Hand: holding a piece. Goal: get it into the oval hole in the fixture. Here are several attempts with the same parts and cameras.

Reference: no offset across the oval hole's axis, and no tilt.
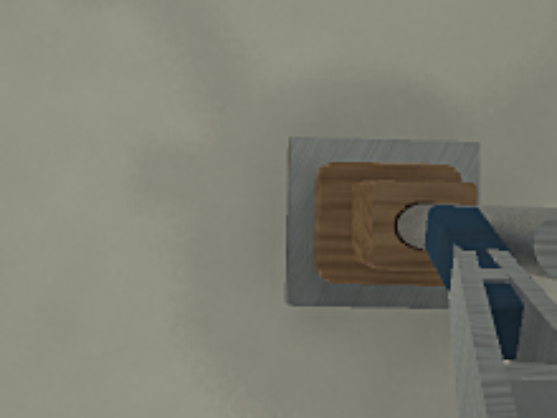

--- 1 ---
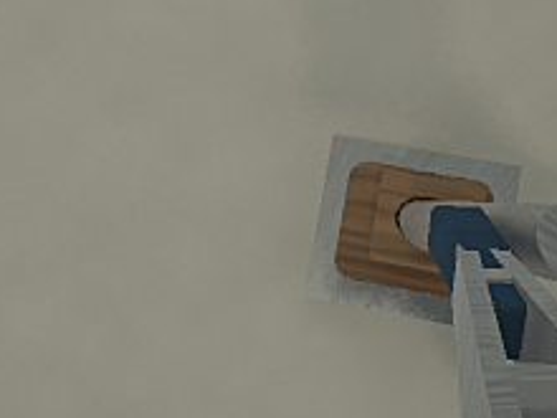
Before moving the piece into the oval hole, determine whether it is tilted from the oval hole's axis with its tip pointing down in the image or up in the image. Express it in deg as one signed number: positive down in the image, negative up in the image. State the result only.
-6
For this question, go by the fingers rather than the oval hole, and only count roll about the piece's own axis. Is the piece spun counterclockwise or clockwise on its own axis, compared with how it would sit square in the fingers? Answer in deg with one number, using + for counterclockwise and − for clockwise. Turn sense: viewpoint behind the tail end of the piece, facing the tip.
-32
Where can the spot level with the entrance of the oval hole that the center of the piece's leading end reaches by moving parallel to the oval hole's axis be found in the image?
(426, 227)
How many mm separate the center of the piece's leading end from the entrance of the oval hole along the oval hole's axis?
Can't tell exactly from nearly end-on: probably 0 to 10 mm. A side view would settle it.

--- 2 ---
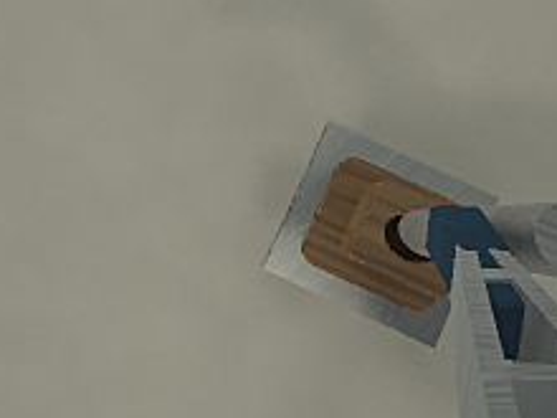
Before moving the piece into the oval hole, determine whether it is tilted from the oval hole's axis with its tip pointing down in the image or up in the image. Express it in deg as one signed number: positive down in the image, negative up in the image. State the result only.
0
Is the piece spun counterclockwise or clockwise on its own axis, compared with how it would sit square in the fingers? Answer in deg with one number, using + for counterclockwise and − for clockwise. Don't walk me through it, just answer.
-20
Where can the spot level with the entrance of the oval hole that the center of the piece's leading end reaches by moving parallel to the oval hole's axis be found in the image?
(420, 232)
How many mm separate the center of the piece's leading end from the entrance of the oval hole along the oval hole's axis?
Can't tell exactly from nearly end-on: probably 0 to 15 mm. A side view would settle it.
